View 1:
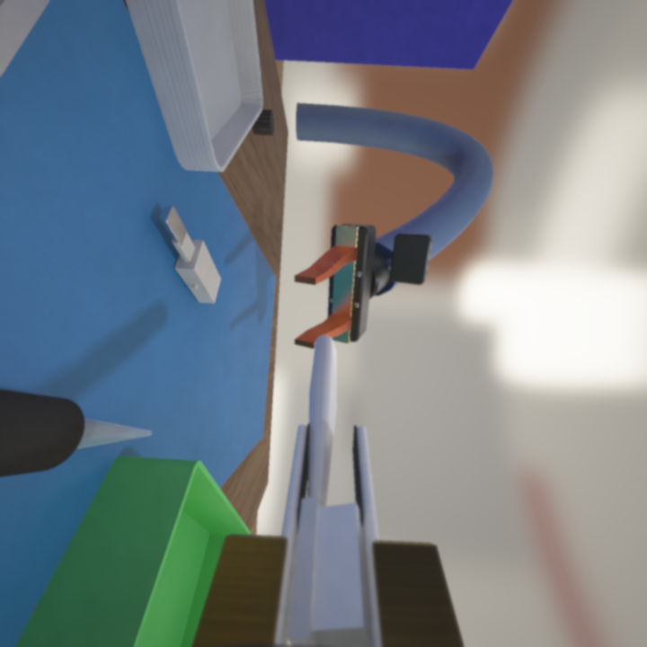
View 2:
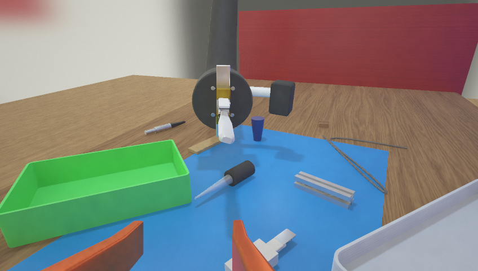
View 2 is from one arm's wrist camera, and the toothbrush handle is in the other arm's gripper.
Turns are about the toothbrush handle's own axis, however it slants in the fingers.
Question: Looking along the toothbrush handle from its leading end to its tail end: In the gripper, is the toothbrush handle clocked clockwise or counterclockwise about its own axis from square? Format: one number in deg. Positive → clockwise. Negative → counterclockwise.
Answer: 16
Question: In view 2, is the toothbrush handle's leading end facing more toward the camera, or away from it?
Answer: toward
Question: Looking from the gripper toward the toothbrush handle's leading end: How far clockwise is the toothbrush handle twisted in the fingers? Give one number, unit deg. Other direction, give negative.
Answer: -16
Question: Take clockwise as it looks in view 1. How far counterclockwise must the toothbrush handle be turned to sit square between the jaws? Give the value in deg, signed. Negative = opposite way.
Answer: -16
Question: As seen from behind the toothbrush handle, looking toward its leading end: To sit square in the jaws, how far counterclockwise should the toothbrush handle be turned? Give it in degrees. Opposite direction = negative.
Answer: -16
